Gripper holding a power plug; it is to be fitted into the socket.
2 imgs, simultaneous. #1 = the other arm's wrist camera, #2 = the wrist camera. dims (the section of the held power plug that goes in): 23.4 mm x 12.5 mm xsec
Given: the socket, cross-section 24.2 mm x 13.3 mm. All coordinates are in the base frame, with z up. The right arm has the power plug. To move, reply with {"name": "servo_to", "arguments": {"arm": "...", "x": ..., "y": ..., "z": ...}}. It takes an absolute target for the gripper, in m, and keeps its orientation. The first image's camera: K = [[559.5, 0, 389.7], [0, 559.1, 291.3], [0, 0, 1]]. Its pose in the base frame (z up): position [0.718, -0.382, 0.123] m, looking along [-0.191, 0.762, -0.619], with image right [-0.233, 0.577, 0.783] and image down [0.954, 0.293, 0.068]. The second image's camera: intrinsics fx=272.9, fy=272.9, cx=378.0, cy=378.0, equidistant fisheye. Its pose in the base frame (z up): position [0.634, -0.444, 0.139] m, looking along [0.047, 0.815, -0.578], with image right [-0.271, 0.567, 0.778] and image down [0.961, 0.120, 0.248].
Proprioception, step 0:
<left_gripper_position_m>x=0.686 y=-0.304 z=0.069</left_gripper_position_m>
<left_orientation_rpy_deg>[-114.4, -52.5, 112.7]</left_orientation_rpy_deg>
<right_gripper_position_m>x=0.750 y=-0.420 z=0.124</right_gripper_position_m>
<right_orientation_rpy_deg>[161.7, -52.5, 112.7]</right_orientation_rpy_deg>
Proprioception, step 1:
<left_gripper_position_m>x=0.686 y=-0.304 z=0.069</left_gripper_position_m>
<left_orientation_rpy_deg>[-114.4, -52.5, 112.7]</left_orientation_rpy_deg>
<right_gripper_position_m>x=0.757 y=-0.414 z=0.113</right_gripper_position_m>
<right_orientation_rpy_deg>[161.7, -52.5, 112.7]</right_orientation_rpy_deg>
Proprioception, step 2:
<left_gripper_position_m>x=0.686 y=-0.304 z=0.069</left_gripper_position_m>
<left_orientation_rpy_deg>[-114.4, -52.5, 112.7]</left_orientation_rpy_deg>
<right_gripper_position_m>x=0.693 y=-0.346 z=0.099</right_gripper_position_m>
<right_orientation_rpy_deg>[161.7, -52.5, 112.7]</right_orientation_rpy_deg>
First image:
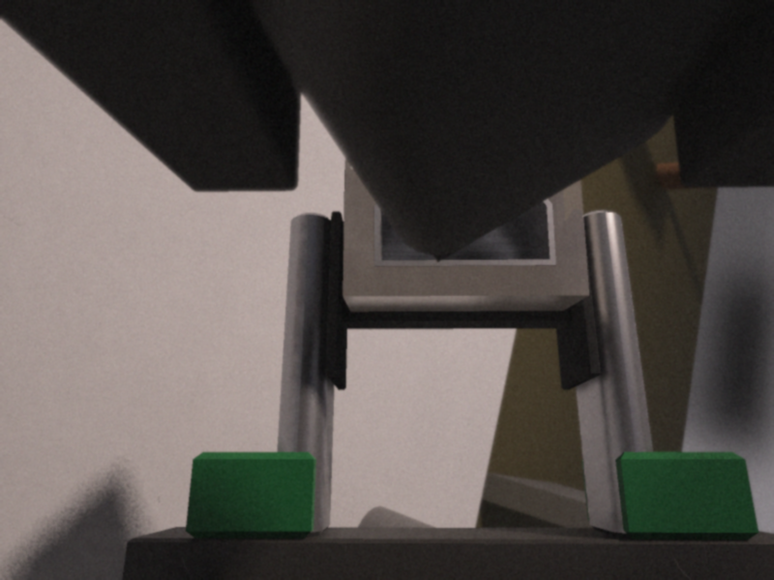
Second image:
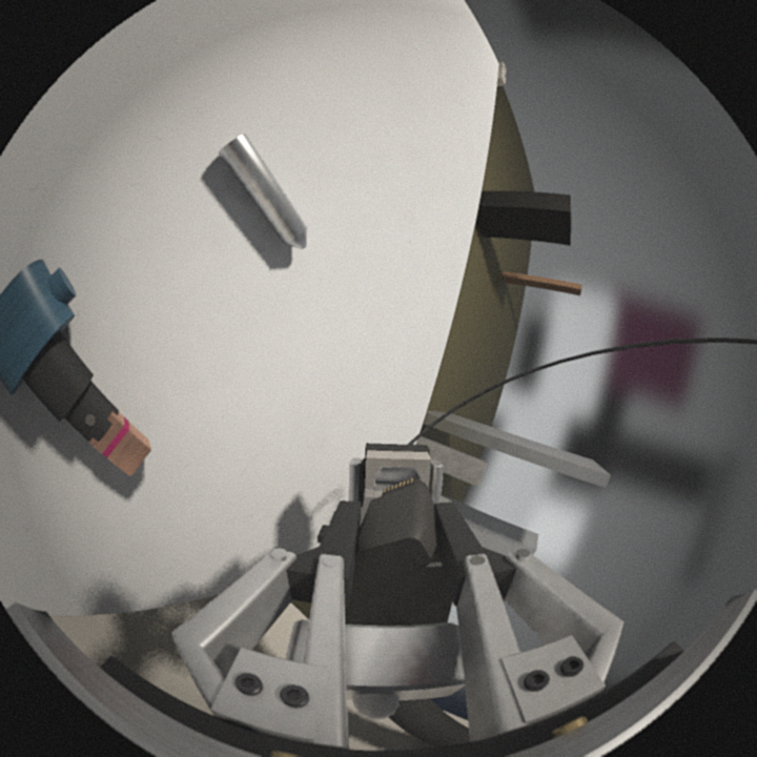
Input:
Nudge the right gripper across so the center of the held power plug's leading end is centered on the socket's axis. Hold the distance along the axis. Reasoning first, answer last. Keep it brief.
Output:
Now at x=0.693 y=-0.346 z=0.099
Move by x=0.000 y=-0.001 z=-0.002
x: 0.693 + 0.000 = 0.693
y: -0.346 - 0.001 = -0.347
z: 0.099 - 0.002 = 0.097
Answer: {"name": "servo_to", "arguments": {"arm": "right", "x": 0.693, "y": -0.347, "z": 0.097}}
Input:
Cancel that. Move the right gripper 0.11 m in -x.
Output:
{"name": "servo_to", "arguments": {"arm": "right", "x": 0.583, "y": -0.346, "z": 0.099}}
